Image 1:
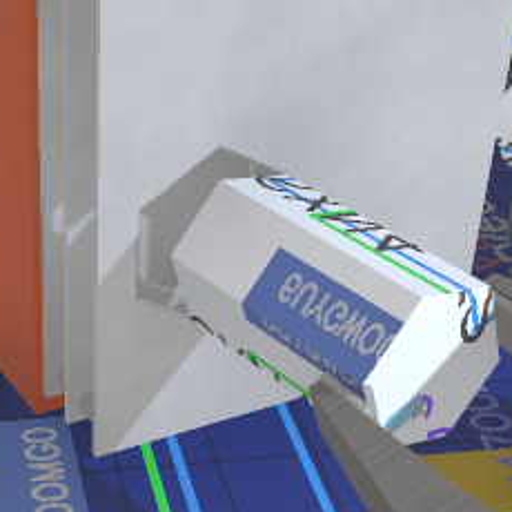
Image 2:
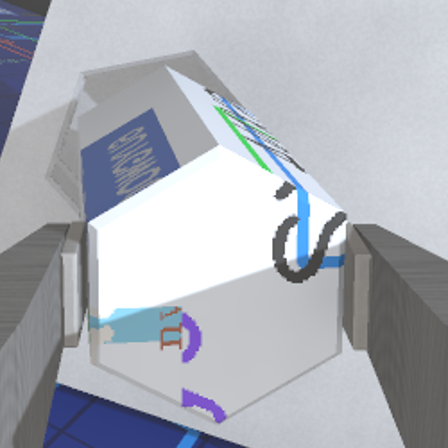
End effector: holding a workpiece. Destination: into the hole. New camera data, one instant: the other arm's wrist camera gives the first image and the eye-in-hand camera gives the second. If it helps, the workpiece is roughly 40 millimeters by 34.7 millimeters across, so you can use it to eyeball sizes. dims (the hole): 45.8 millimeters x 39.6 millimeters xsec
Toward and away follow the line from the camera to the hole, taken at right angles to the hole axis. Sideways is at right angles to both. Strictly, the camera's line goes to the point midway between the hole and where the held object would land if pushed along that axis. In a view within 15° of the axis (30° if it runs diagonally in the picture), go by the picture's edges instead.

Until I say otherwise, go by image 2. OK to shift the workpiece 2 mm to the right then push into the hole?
No. That move goes the wrong way. Swing the workpiece's back end 7 degrees to the left, pivoting on its tip. Roll it 19 degrees clockwise, as seen from its back end. Move the workpiece 2 mm to the left. Then push it straight in.
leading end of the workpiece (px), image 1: [235, 245]
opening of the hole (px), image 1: [214, 239]
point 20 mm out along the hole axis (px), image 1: [259, 276]
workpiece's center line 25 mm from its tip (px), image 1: [305, 289]
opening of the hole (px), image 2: [156, 157]
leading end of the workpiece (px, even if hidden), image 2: [164, 162]
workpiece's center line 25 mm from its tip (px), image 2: [180, 199]
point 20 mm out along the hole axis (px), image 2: [154, 182]
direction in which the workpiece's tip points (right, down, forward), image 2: [-0.07, -0.18, 0.98]
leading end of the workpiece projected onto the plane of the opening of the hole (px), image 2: [164, 154]
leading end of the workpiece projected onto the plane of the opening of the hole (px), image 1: [219, 233]
